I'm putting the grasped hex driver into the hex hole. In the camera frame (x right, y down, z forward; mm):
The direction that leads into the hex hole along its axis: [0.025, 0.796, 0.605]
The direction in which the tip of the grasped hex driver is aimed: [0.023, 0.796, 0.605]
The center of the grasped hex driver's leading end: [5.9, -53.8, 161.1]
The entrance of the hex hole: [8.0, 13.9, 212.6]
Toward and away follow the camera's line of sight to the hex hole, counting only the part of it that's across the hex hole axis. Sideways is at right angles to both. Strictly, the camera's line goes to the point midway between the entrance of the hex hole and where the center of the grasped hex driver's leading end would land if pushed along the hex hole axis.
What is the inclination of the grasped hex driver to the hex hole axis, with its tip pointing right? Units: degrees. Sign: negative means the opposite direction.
0

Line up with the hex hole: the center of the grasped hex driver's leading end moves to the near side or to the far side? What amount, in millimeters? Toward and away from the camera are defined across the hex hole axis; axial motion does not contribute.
0.0 mm

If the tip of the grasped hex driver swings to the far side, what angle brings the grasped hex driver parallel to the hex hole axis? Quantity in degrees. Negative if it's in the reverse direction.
0
